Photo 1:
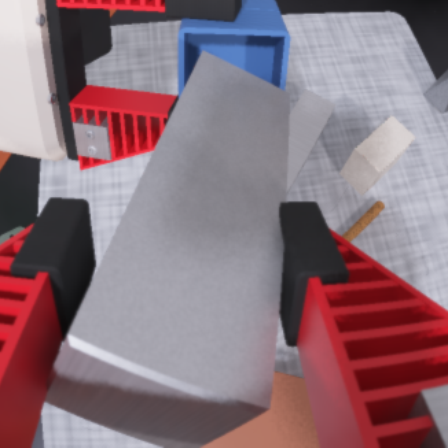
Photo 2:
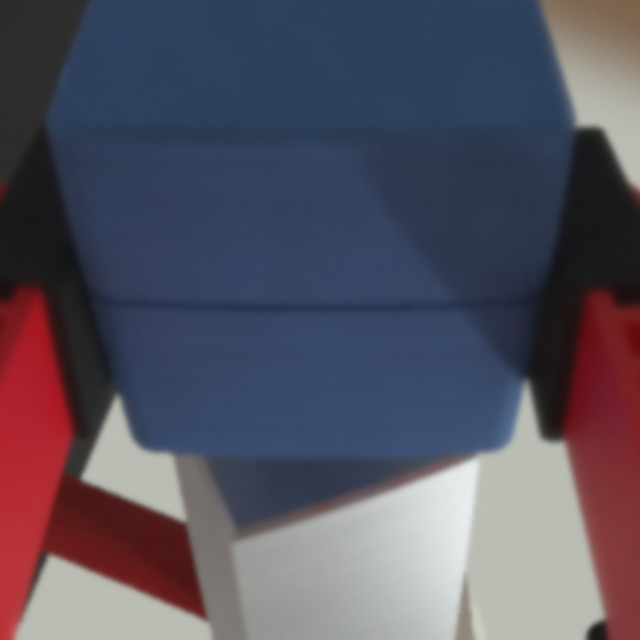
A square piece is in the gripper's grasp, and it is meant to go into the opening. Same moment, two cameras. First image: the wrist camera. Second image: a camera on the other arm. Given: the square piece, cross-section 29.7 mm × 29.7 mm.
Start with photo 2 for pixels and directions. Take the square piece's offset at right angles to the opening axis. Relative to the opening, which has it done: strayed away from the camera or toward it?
toward

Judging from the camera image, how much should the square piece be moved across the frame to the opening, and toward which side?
2.1 mm toward the right

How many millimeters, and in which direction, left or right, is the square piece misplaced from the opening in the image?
2.1 mm, left

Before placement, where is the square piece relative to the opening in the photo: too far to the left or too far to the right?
It's too far to the left.

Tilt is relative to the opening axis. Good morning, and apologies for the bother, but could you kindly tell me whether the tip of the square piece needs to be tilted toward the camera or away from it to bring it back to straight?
Toward

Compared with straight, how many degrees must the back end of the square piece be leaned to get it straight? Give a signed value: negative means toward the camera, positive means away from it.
+8.4°
